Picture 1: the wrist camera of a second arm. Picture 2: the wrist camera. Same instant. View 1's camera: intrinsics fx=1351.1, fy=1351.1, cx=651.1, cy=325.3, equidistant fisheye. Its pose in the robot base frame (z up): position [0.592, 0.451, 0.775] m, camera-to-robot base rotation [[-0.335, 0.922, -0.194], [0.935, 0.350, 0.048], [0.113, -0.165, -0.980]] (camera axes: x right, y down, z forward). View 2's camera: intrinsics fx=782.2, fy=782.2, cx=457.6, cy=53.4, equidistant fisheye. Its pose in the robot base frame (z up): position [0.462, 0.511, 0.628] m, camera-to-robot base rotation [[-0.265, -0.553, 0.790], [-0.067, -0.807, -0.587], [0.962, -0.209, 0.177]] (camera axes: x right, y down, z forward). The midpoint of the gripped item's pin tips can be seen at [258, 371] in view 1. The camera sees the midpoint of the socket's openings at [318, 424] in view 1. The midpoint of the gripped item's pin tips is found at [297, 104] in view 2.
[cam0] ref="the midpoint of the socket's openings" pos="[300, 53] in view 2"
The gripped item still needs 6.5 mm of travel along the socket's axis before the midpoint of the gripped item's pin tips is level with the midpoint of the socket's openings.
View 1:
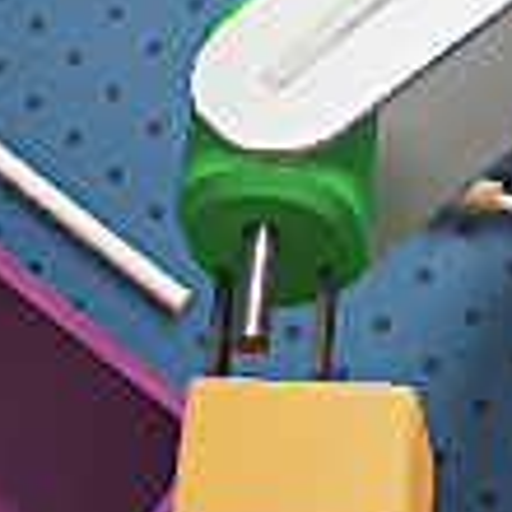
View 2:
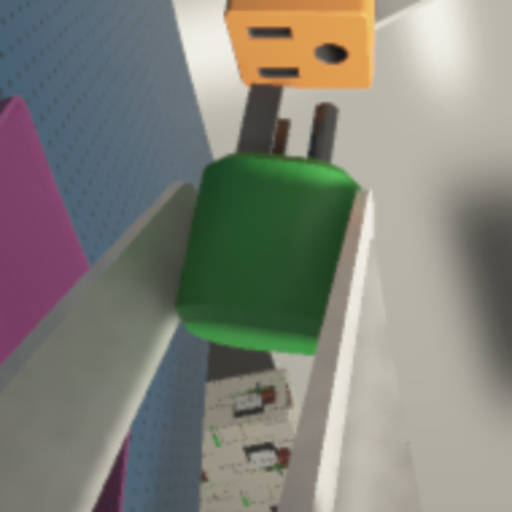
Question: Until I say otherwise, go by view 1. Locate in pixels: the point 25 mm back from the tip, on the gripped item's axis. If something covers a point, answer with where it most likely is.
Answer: [278, 188]
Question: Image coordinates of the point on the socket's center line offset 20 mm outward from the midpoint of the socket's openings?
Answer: [334, 263]
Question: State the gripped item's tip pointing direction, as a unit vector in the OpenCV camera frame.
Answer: [0.04, 0.88, -0.47]
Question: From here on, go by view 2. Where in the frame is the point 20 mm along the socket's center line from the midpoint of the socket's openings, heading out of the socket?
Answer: [291, 144]
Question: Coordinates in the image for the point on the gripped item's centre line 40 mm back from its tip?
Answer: [264, 303]
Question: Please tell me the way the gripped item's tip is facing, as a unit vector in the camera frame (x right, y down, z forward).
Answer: [0.05, -0.82, 0.57]
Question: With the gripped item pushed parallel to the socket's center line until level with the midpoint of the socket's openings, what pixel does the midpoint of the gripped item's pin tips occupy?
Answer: [300, 77]
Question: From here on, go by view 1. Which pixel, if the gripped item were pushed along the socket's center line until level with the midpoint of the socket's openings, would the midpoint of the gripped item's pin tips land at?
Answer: [252, 424]
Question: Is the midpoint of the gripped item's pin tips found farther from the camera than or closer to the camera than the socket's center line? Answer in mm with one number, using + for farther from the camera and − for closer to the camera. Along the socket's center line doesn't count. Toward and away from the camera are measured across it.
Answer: 2
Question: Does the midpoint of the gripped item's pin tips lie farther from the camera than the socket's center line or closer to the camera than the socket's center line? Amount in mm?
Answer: Farther, 2 mm
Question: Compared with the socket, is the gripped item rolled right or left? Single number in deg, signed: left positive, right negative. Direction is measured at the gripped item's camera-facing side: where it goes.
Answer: 0.4
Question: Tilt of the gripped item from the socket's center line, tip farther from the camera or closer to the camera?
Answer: Closer
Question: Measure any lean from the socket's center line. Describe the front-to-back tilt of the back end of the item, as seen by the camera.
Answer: Leaning away from the camera
